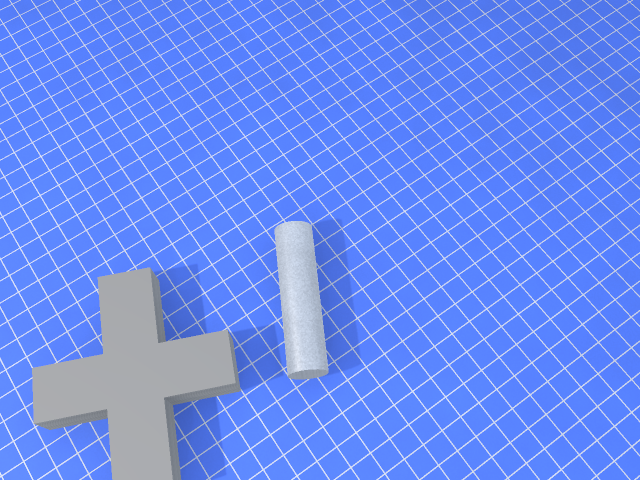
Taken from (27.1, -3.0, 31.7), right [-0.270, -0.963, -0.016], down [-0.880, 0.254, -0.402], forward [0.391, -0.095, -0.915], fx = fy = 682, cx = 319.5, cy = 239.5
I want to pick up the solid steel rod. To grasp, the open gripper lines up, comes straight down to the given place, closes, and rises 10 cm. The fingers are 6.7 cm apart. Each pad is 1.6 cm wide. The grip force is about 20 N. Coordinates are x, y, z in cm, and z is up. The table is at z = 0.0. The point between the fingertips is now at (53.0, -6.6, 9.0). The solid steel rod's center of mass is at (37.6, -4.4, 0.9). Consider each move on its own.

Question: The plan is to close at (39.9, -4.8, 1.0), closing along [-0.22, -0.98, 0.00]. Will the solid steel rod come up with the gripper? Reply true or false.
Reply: true

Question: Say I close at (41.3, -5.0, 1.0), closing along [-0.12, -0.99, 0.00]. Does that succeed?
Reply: Yes.

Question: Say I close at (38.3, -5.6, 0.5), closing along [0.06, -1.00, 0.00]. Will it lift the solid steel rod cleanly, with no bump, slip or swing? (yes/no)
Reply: yes

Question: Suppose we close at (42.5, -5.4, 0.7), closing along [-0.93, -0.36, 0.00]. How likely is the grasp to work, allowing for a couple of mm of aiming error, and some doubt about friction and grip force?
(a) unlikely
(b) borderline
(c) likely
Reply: a

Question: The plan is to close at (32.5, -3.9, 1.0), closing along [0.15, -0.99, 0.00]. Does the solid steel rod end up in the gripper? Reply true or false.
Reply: false
